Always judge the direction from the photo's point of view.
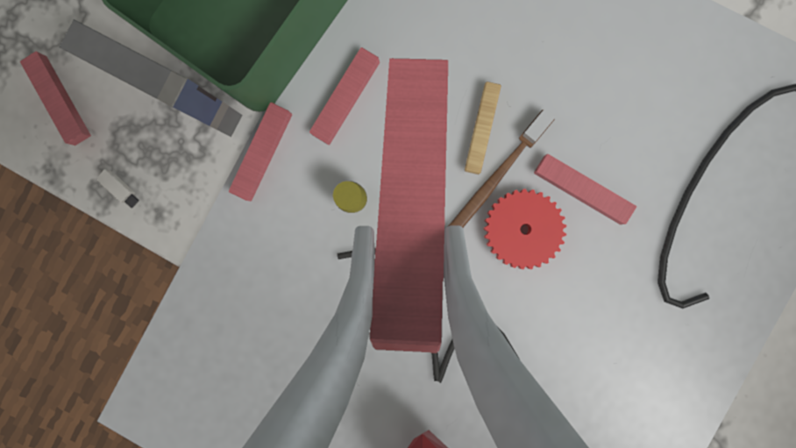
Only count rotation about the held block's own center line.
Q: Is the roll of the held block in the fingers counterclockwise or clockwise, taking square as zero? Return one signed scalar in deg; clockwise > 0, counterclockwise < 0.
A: -1

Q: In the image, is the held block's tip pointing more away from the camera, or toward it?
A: away
